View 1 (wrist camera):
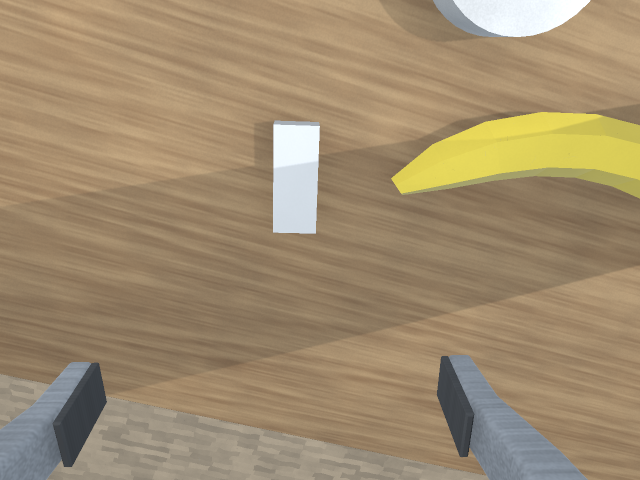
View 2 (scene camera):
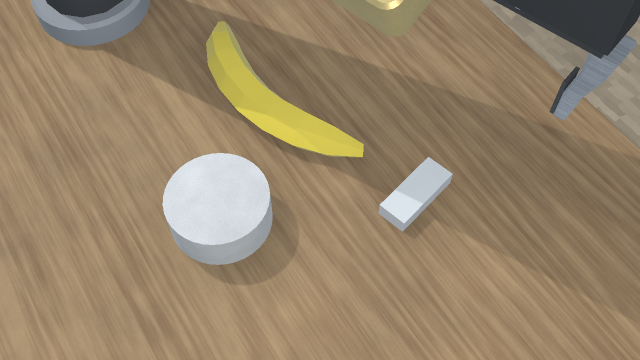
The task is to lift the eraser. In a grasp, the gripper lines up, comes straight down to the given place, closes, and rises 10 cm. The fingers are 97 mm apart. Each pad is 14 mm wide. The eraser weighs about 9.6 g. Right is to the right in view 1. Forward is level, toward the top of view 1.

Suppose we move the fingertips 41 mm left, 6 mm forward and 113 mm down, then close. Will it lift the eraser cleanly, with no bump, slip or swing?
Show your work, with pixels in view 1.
Open fingertips: [103, 226] and [300, 223]
Their height above the table: 4 mm
Way in: a finger hits the eraser at [304, 215].
Answer: No.
